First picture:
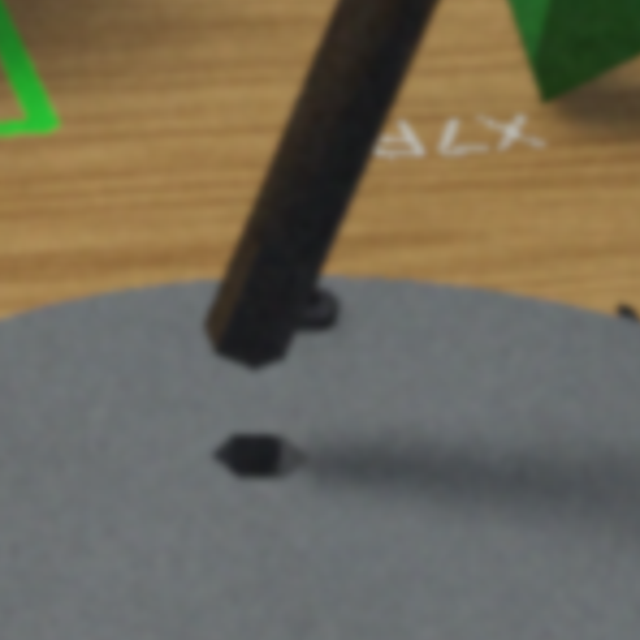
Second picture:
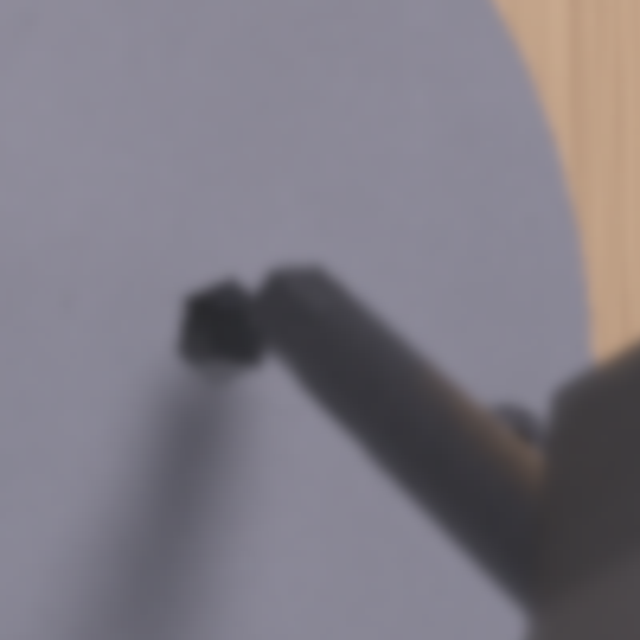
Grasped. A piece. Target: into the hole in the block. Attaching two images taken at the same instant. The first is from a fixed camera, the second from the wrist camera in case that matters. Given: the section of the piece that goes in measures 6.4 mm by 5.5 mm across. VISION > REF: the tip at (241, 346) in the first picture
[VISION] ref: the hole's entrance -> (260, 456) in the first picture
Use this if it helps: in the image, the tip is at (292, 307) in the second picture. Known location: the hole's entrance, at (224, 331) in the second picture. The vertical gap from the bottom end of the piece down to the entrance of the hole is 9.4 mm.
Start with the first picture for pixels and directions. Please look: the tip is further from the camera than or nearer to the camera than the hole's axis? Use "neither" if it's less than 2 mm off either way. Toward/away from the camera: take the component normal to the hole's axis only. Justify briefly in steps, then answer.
The first picture: tip at (241, 346), hole at (260, 456)
The second picture: tip at (292, 307), hole at (224, 331)
Let g be the gap along the axis, d the offset away from the first picture's camera, and s the offset to the right in the first picture
s ≈ -1.9 mm
In the first picture it looks 7.8 mm out along the axis: 0.86 g + 0.51 d = 7.8
In the second picture it looks 4.0 mm out along the axis: 0.44 g + 0.89 d - 0.13 s = 4.0
Solving: g = 9.3 mm, d = -0.4 mm
Answer: neither

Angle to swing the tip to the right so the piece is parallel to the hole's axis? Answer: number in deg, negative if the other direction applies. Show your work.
Tip at (241, 346)
20 mm back along its center line: (338, 117)
If it were straight, that would be at (258, 89)
The difference has a component of 81.4 px to the right
At about 14.78 px/mm, that's 81.4 / 14.78 = 5.5 mm
Its back end leans asin(5.5 / 20) = 16° that way, so its tip points to the left
Answer: 16

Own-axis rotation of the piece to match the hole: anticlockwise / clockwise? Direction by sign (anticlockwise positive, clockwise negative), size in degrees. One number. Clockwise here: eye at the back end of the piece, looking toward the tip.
15

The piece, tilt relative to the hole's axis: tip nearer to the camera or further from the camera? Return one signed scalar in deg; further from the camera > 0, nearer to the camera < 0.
6
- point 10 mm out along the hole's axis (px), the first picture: (268, 337)
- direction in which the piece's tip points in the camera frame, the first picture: [-0.32, 0.71, 0.63]
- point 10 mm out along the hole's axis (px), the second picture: (297, 339)
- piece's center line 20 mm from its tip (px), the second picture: (399, 408)
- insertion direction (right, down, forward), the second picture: [-0.56, -0.02, 0.83]
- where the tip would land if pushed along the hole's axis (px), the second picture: (224, 301)
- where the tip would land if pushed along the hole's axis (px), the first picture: (234, 458)
